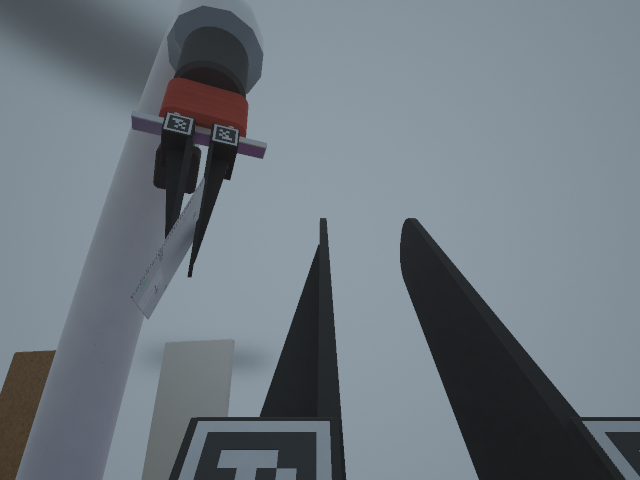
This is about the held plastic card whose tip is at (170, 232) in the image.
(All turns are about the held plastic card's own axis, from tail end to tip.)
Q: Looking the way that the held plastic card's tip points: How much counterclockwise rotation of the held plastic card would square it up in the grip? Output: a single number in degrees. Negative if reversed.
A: -19

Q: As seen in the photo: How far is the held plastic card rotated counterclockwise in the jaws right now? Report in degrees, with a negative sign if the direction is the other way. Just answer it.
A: -19
